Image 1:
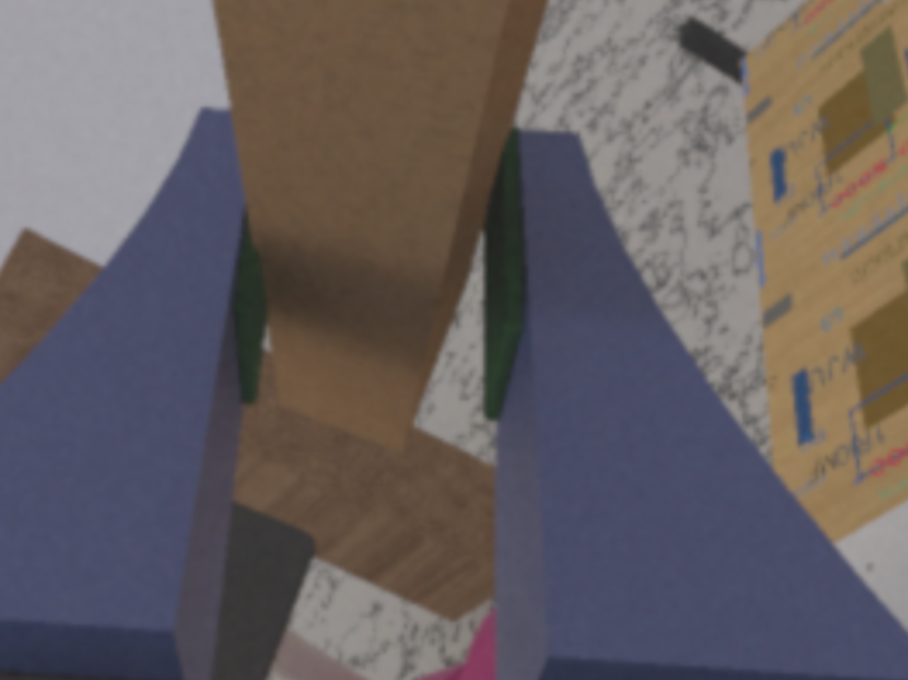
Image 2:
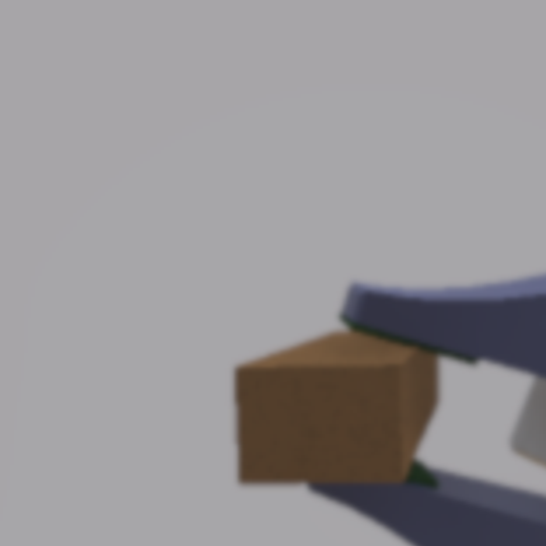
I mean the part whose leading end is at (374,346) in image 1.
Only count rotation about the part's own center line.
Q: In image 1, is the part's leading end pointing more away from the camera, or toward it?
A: away
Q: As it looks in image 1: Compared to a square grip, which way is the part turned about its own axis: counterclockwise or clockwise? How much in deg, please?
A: 18° clockwise
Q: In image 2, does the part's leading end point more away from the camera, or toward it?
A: toward
